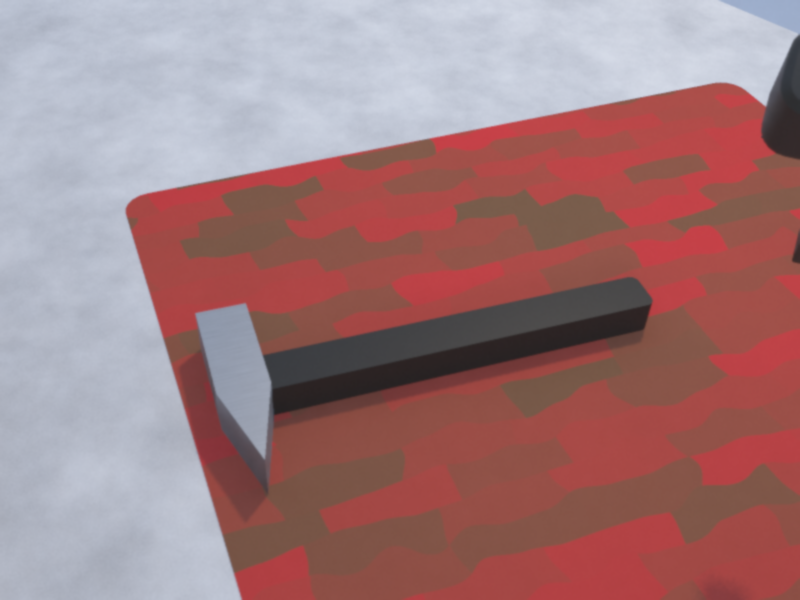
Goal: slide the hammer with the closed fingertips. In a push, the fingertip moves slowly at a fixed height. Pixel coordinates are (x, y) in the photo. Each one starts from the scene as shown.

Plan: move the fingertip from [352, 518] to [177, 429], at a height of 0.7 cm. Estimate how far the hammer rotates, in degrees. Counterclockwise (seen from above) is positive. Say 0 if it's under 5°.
-47

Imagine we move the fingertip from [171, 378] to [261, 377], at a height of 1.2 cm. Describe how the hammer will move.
It slides along with almost no turn.

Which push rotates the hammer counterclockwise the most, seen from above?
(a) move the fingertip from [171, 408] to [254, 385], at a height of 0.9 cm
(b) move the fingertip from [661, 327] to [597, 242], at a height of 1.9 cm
(b)

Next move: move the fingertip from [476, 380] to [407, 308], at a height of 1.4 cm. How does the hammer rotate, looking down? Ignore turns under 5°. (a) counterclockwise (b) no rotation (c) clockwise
a

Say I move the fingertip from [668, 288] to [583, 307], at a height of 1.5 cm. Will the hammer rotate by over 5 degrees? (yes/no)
no

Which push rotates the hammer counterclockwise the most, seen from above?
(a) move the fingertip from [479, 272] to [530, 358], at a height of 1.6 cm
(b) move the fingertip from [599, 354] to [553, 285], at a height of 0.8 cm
(b)
